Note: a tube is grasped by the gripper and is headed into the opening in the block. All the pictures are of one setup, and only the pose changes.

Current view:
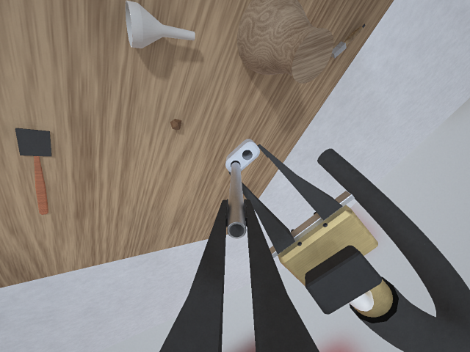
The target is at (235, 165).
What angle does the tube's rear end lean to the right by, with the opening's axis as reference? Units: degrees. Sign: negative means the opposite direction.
0
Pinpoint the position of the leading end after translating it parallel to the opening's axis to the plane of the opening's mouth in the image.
(235, 165)
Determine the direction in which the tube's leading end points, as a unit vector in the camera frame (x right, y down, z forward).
[0.00, -0.31, 0.95]
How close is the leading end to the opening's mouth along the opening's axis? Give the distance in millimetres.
Hard to tell when looking along the axis: about 0 to 15 mm. A side view would settle it.

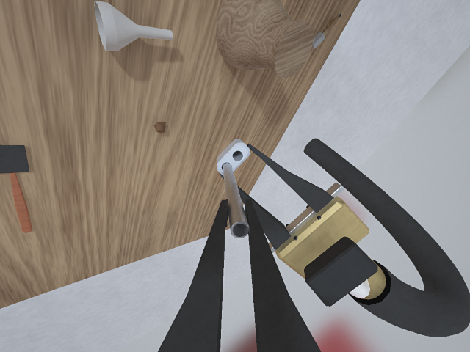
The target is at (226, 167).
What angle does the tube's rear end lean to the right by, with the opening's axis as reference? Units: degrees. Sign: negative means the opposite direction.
0
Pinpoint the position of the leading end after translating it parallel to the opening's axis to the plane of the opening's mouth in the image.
(227, 166)
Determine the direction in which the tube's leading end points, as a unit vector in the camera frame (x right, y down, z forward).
[-0.09, -0.30, 0.95]
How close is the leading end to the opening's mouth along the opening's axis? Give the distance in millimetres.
Hard to tell from this far: about 0 to 12 mm. A closer look would help.

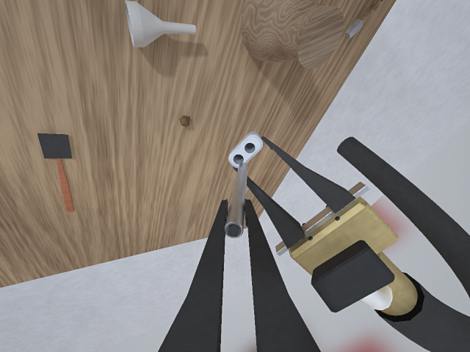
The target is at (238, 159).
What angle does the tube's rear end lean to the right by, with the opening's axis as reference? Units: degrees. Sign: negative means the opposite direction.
0
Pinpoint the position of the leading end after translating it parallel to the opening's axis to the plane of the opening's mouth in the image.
(243, 166)
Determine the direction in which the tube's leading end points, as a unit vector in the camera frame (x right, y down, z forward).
[0.08, -0.31, 0.95]
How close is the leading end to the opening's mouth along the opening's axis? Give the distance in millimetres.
Hard to tell when looking along the axis: about 0 to 12 mm. A side view would settle it.
